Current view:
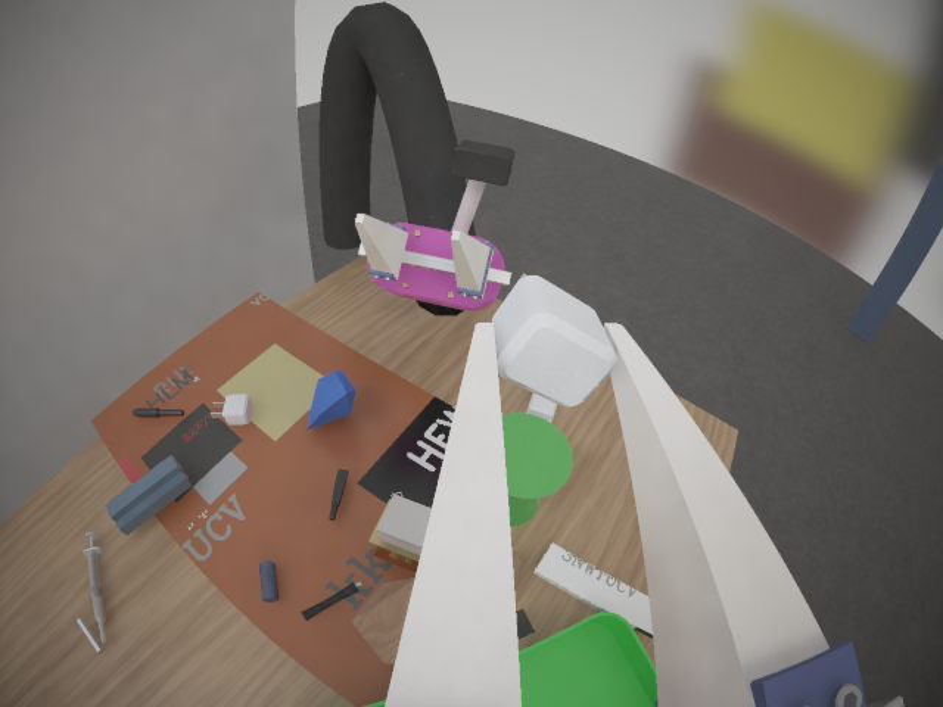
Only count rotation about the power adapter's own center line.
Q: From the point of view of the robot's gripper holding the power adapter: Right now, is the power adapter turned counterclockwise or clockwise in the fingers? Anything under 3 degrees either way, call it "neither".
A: Clockwise

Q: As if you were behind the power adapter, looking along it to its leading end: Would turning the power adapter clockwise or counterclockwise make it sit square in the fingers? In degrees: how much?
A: Counterclockwise, 31 degrees
